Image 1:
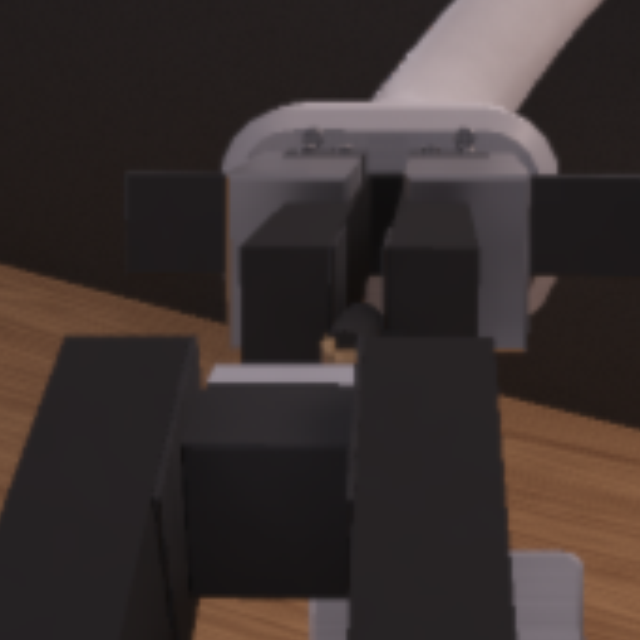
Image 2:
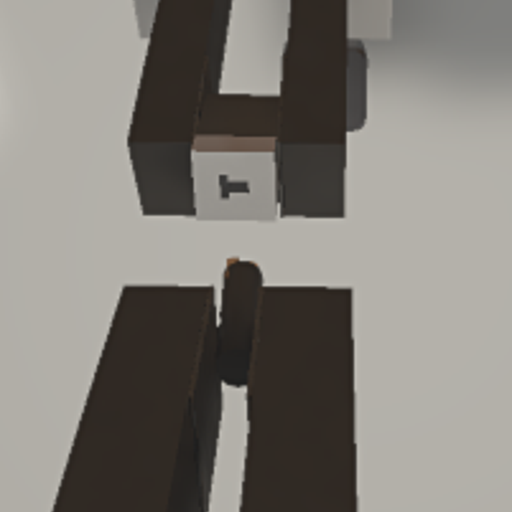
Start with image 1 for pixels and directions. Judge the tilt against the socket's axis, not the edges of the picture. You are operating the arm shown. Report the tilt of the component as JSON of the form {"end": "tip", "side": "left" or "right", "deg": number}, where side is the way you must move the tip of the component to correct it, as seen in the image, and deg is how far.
{"end": "tip", "side": "right", "deg": 4}

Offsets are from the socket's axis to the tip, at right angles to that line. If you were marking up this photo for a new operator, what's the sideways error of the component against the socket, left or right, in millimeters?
Right, 4.1 mm

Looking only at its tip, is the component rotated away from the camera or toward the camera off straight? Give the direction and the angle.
Toward the camera, 5°

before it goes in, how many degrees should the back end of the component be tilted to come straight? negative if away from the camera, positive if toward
+5°

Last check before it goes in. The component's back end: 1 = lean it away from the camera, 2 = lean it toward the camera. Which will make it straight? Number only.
2
